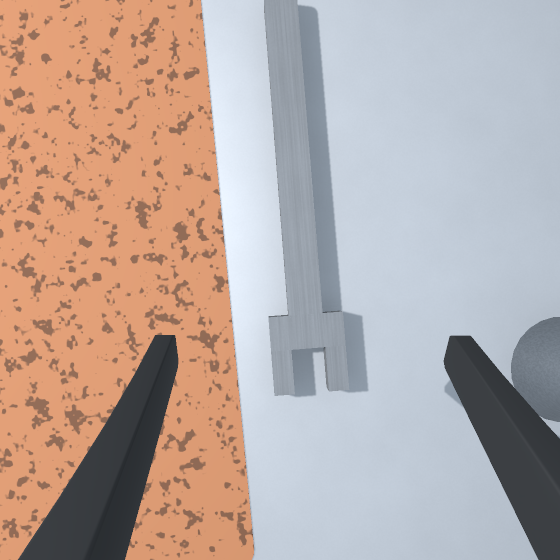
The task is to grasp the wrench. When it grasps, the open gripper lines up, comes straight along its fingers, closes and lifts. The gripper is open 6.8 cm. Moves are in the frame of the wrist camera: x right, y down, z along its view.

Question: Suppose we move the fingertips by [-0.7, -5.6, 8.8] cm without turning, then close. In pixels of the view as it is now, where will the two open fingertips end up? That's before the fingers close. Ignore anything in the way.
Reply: [208, 194] and [357, 195]

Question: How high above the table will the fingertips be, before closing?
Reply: 0.7 cm

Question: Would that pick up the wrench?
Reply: Yes.
